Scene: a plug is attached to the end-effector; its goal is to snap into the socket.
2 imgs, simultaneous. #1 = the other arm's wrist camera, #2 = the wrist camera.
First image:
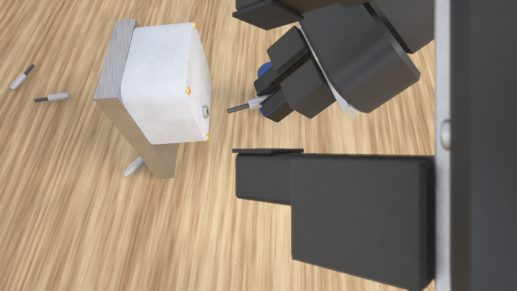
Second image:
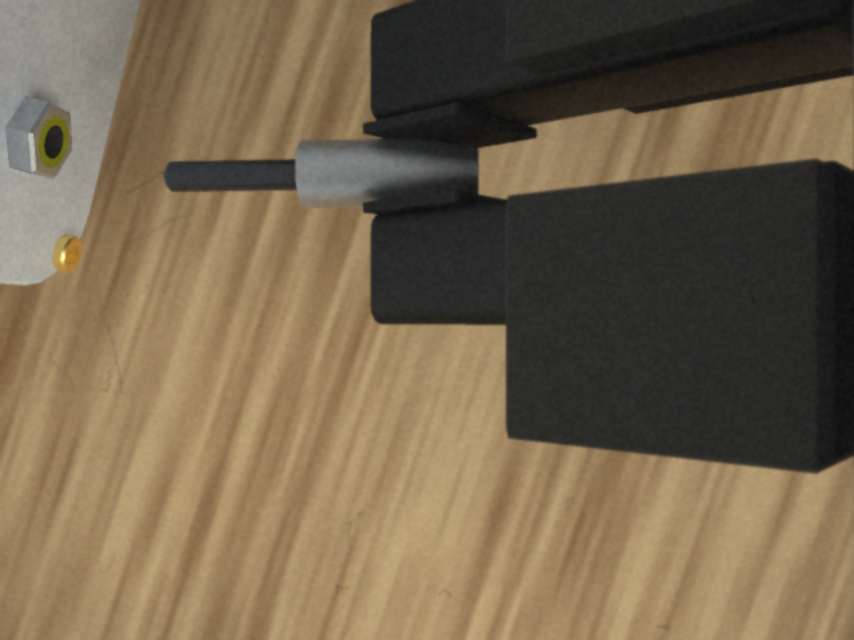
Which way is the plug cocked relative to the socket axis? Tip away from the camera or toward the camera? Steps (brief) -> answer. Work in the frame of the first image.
If it were straight, the plug would be seen about 81° from end-on
It's seen about 89° from end-on
Its rear end leans 89 - 81 = 8° away from the camera, so its tip points toward the camera
Answer: toward
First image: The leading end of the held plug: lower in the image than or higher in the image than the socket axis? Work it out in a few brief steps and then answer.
Tip at [227, 111], socket at [207, 111]
Gap along the axis ≈ 15.8 mm
Pushed straight in, it lands at [207, 113]
Its miss has a component of 1.2 px down in the image
Scale that way ≈ 1.25 px/mm
Offset = 1.2 / 1.25 = 1.0 mm
Answer: lower
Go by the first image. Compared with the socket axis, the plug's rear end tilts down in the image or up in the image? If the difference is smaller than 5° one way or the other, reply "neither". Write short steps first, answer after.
Tip at [227, 111]
20 mm back along its center line: [251, 104]
If it were straight, that would be at [252, 109]
The difference has a component of 5.1 px up in the image
At about 1.26 px/mm, that's 5.1 / 1.26 = 4.0 mm
Its rear end leans asin(4.0 / 20) = 12° that way, so its tip points down in the image
Answer: up
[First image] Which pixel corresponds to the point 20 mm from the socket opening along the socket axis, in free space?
[232, 109]
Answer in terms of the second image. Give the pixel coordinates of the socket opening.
[53, 142]
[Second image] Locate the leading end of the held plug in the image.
[168, 176]
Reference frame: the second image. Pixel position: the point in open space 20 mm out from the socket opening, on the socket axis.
[198, 177]
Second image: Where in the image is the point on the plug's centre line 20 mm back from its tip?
[319, 174]
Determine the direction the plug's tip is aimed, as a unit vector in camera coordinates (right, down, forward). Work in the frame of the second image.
[-1.00, 0.00, 0.09]
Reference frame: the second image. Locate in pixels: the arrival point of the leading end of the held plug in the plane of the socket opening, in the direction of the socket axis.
[54, 149]
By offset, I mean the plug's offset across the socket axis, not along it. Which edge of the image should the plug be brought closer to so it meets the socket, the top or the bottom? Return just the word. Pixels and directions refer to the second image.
top
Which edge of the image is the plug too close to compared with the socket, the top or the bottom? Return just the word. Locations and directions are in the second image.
bottom
